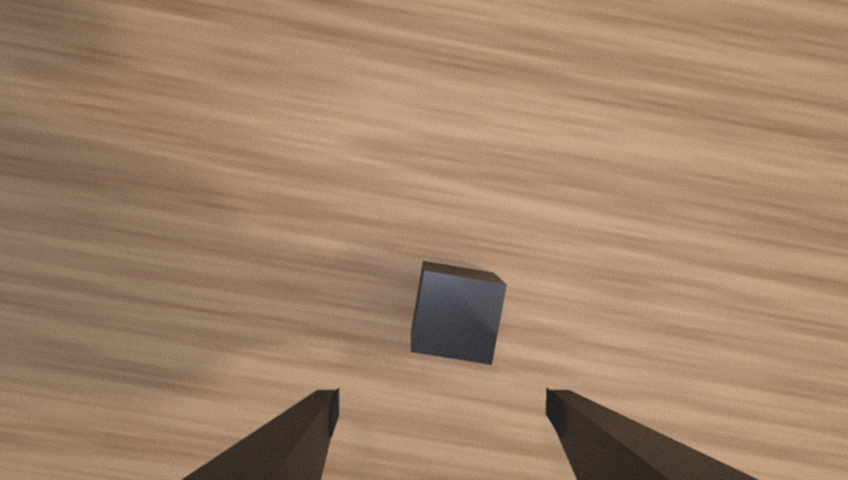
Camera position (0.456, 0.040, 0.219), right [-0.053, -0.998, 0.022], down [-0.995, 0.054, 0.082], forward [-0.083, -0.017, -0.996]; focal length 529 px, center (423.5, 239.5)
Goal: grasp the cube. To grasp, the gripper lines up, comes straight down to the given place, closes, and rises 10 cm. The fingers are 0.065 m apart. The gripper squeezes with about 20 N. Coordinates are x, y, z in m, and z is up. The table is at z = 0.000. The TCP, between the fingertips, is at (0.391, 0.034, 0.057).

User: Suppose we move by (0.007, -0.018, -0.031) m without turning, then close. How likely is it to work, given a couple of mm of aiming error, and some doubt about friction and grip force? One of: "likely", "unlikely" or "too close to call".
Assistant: likely

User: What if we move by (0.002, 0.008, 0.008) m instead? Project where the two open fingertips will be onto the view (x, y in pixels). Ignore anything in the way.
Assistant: (310, 408) and (527, 408)

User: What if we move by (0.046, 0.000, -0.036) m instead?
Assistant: (344, 244) and (517, 245)

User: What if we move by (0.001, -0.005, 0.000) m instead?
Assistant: (355, 398) and (561, 398)

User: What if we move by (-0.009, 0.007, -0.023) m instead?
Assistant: (329, 402) and (509, 401)

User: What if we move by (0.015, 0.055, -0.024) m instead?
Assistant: (191, 342) and (374, 342)

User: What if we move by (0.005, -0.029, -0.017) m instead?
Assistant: (430, 363) and (616, 363)

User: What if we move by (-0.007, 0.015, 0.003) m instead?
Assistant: (289, 429) and (499, 428)
